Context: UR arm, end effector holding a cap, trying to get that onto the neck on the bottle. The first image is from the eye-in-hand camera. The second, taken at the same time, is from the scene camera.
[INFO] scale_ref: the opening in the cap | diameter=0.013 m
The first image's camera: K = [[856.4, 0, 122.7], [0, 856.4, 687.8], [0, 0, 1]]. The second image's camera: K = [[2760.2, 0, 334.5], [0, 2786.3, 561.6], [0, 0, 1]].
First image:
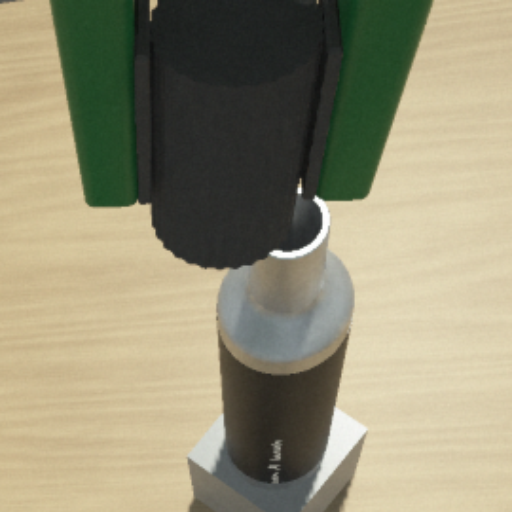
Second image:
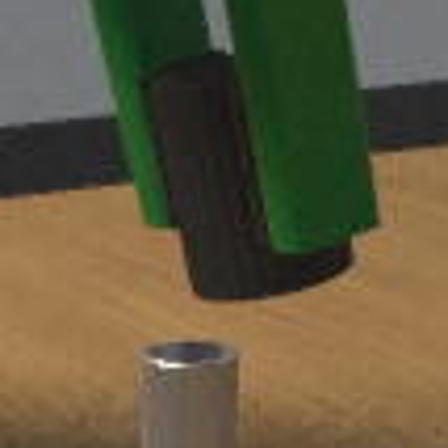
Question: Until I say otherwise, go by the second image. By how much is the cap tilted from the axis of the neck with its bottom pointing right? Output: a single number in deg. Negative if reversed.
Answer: 11
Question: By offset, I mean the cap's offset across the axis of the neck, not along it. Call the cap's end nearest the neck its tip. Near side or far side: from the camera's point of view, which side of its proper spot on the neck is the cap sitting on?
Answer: Near side
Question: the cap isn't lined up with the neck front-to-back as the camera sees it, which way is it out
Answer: forward, toward the camera
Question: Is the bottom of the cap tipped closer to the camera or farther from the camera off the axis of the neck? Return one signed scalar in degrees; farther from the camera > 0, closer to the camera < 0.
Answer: 0
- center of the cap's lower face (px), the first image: (221, 214)
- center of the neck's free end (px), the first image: (289, 222)
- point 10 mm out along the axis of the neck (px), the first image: (293, 169)
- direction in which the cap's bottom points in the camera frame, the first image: [0.05, 0.32, 0.95]
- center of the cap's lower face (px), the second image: (273, 276)
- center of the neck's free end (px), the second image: (189, 351)
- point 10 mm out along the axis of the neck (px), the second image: (189, 265)
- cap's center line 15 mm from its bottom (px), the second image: (246, 144)
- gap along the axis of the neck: 10.0 mm
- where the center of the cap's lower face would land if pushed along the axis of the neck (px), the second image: (273, 364)
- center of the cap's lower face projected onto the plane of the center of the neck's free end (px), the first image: (224, 263)
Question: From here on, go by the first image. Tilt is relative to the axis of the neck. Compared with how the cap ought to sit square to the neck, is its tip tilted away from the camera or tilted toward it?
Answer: Toward it
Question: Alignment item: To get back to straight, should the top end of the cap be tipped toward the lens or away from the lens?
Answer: The top end should be tipped 10° toward the lens.
